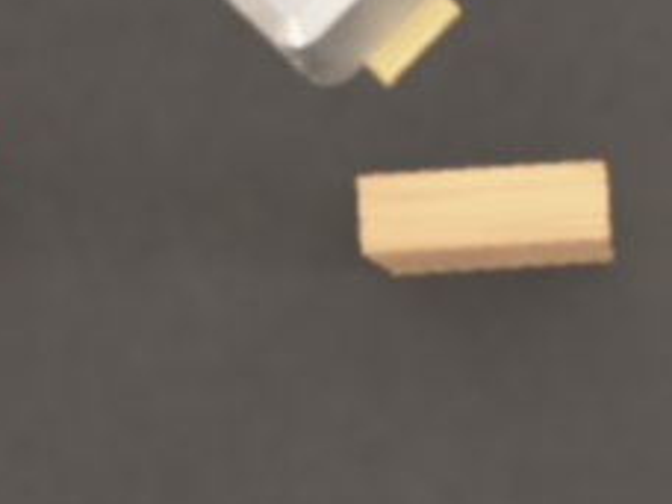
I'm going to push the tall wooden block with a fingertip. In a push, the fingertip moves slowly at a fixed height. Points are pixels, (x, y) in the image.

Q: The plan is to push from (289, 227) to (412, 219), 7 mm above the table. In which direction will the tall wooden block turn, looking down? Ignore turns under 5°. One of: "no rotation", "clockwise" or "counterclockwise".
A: no rotation
